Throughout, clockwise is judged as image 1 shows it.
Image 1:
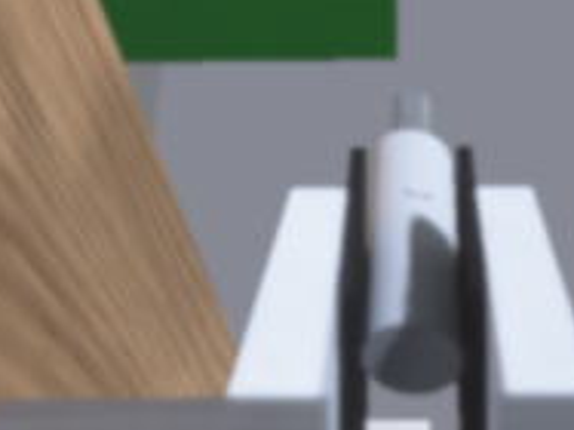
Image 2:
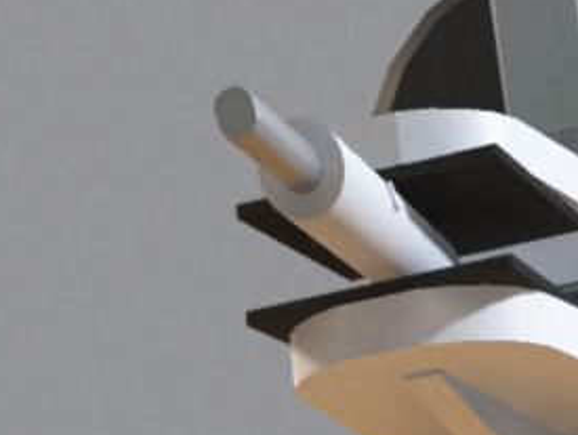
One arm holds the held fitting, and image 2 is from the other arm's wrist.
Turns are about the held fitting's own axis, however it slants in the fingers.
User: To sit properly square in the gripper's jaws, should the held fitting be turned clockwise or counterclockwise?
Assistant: counterclockwise
